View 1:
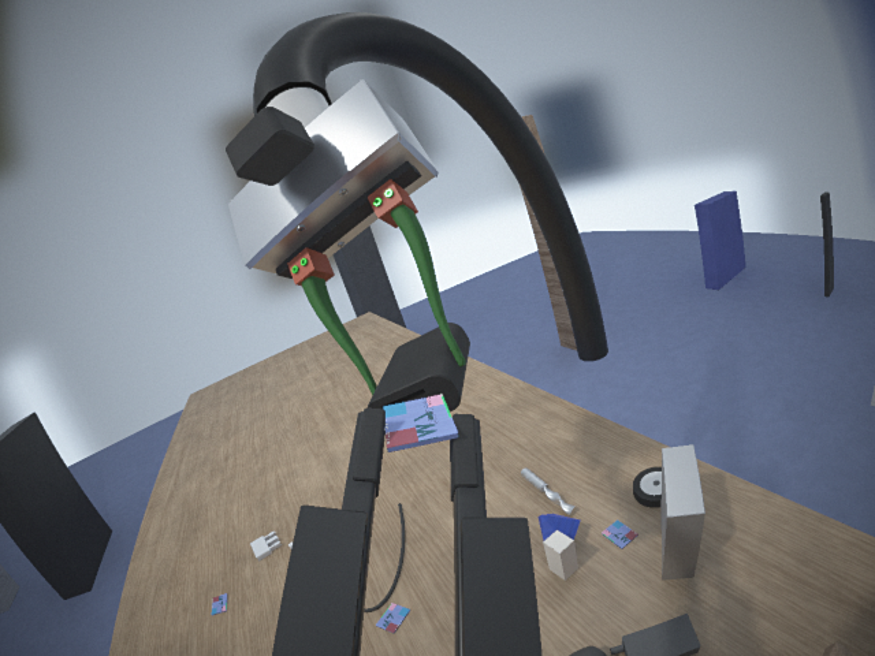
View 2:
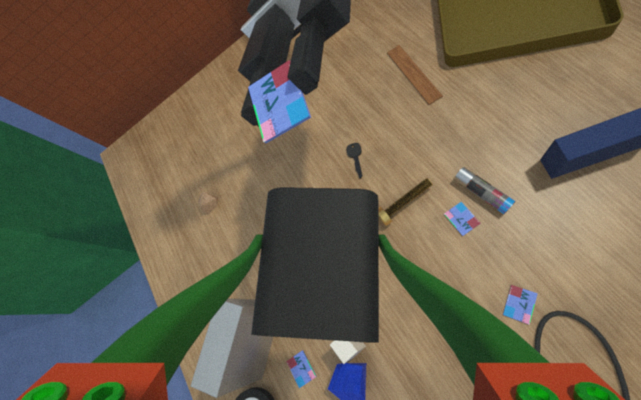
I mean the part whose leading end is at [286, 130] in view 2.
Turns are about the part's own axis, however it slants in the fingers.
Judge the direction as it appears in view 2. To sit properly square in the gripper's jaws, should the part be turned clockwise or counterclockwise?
counterclockwise

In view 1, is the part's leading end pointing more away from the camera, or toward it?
away

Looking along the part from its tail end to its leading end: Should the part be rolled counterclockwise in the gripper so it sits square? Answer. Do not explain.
no

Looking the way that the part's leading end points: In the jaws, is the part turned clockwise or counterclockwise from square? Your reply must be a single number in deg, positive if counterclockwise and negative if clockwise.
14

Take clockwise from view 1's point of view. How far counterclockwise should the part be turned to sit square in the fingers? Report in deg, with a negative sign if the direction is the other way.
-14
